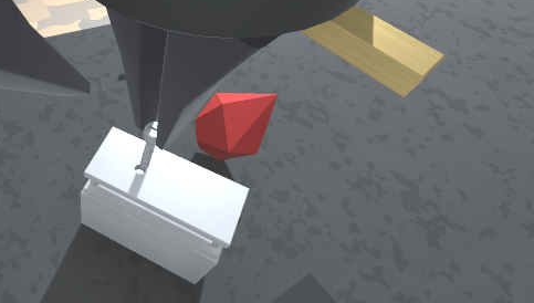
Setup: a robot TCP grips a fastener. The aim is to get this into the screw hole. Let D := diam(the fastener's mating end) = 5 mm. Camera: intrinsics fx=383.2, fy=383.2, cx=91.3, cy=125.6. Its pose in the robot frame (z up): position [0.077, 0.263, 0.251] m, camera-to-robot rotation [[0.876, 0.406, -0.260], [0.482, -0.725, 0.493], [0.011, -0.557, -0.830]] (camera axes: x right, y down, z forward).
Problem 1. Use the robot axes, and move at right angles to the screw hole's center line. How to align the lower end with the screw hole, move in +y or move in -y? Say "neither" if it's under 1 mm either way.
-y

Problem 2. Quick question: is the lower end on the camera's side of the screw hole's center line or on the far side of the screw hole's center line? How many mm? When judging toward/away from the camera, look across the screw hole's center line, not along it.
Far side, 2.3 mm

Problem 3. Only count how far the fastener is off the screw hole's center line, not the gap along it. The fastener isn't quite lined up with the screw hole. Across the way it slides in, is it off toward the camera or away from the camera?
away

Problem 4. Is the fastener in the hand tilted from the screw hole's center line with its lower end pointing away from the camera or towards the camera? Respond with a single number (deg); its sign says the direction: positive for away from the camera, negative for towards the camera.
-2

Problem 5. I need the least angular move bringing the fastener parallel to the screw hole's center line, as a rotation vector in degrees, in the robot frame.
[2, -1, 0]

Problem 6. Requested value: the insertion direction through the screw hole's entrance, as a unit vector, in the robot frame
[0.00, 0.00, -1.00]

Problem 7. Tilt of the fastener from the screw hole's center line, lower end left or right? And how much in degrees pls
Left, 1°
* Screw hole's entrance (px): (140, 169)
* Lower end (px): (144, 165)
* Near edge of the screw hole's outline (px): (138, 174)
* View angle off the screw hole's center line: 28°
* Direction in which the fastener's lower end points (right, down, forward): [-0.04, 0.57, 0.82]
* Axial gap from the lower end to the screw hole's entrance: 1.1 mm
